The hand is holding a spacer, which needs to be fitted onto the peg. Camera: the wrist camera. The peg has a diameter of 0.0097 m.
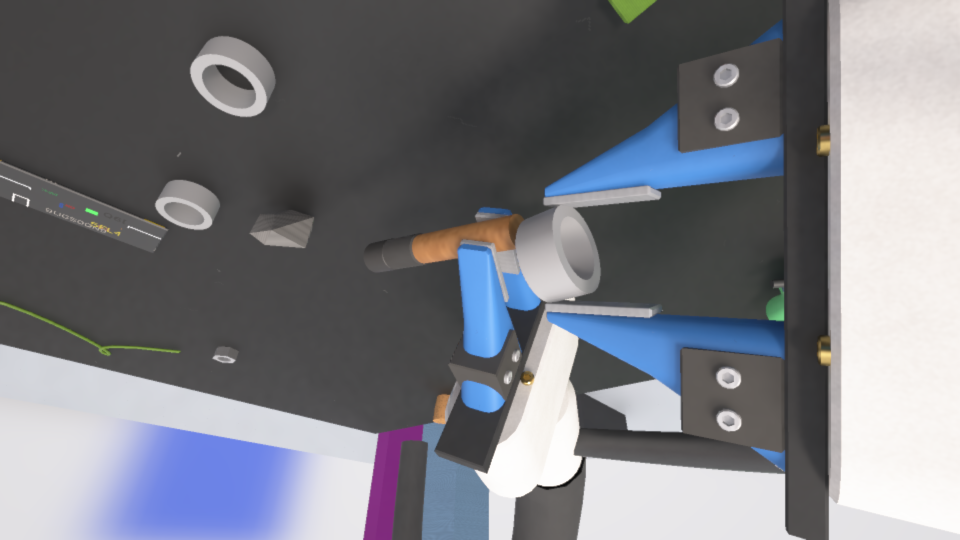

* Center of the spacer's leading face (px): (541, 260)
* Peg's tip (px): (518, 231)
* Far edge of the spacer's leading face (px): (560, 256)
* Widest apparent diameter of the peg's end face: 35 px
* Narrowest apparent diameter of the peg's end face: 19 px
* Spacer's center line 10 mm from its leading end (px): (574, 249)
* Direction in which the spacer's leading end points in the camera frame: [-0.75, 0.27, 0.60]
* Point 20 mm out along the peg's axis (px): (585, 218)
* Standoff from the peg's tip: 7.0 mm
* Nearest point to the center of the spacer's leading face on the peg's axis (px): (540, 227)
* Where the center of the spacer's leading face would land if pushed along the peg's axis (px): (519, 263)
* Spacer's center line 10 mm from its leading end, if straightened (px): (576, 255)
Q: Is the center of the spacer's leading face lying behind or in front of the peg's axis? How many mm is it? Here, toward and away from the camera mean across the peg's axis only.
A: 2.2 mm in front
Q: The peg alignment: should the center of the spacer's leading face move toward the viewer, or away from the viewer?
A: Away
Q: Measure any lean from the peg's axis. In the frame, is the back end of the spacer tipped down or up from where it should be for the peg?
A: up
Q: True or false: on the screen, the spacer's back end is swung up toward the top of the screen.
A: True
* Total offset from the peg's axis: 9.0 mm
